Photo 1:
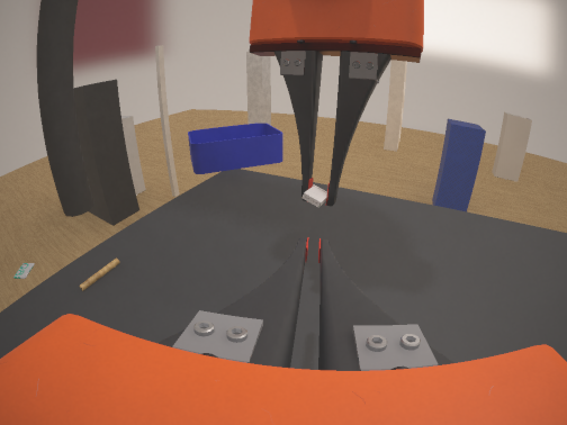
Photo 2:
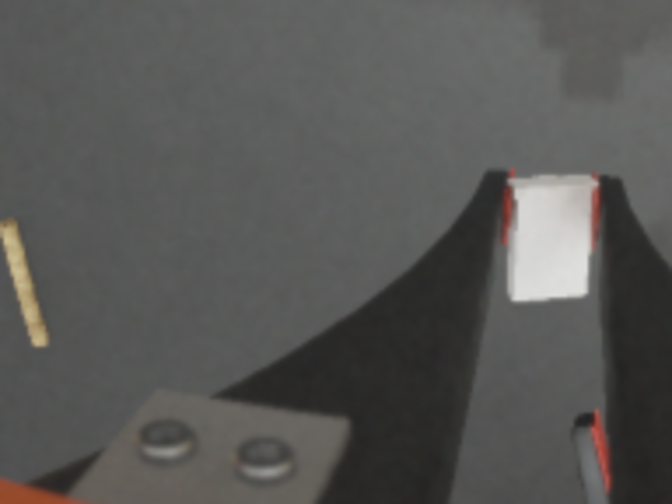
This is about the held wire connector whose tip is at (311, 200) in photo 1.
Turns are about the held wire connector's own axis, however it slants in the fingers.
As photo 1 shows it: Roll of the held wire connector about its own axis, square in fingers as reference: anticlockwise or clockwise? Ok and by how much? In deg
19.1° clockwise
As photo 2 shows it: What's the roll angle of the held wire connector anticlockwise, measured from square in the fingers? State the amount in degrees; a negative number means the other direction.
+19.1
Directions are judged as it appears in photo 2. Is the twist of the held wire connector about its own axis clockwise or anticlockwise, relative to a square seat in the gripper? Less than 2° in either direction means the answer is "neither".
anticlockwise
